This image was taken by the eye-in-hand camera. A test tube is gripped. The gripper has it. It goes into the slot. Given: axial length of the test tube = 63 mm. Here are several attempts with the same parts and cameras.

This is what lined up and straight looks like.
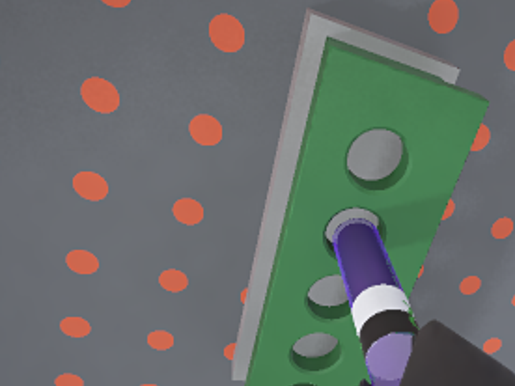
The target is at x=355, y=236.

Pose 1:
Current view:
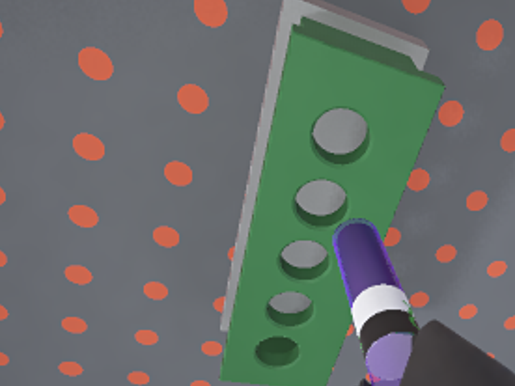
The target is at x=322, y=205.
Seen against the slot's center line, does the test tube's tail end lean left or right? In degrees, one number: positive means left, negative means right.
-4
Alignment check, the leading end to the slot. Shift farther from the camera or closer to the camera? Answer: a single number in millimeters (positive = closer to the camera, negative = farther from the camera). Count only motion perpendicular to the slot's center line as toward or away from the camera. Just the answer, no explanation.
-1
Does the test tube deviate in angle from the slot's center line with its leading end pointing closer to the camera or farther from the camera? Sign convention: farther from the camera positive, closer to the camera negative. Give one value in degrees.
+4
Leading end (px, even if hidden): x=355, y=237

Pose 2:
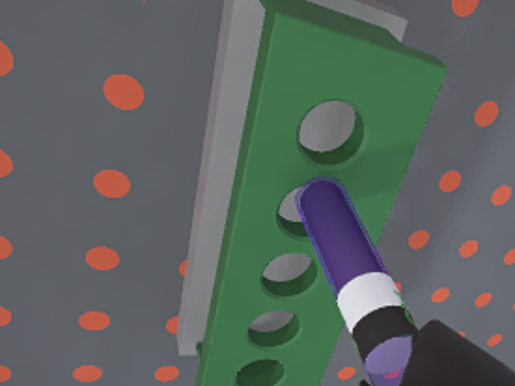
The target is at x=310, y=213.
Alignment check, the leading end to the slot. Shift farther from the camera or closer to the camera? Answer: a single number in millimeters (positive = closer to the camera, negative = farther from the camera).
-6
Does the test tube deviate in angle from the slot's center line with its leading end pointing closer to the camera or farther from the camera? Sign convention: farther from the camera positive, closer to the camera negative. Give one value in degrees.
-6
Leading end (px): x=319, y=195

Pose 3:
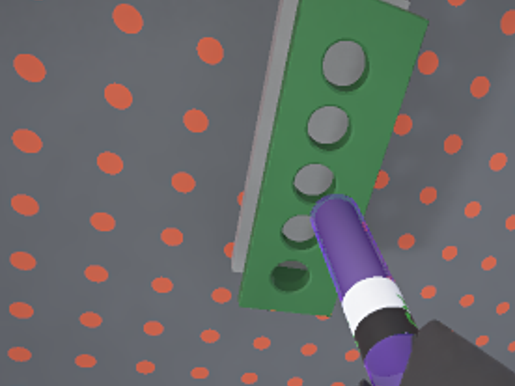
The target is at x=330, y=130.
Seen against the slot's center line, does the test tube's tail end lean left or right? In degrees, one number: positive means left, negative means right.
-1
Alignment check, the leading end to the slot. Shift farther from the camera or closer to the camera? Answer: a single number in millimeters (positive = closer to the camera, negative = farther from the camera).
-5
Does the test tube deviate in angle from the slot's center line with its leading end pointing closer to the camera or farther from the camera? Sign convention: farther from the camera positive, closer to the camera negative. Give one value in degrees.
-8
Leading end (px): x=333, y=213
